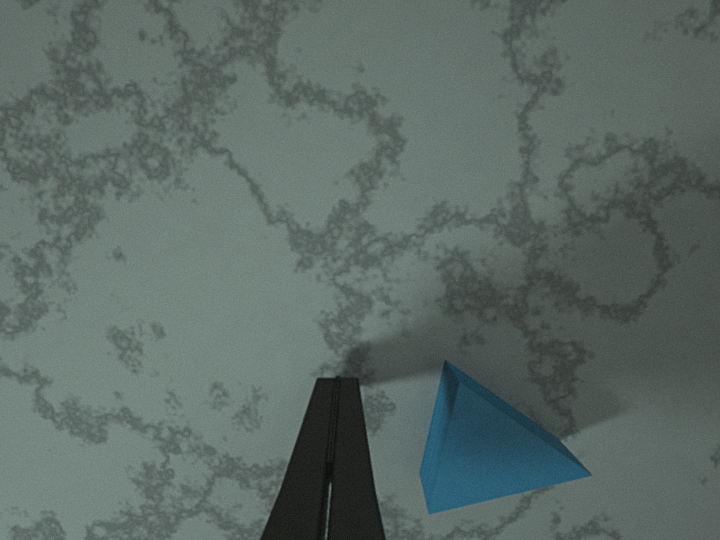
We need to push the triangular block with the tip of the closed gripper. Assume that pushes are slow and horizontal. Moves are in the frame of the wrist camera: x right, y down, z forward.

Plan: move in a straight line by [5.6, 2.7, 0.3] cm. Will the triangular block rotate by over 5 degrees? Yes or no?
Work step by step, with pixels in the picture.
The push goes from [338, 386] to [482, 452].
In the picture, it goes mostly right.
The center of mass is at [483, 440]. Projected to the push's height, it's at [480, 435].
The push's line passes below the center of mass.
Pushing right, below the center of mass, turns it counterclockwise.
Answer: Yes

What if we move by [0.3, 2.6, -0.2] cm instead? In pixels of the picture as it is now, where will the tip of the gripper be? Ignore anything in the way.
[345, 459]
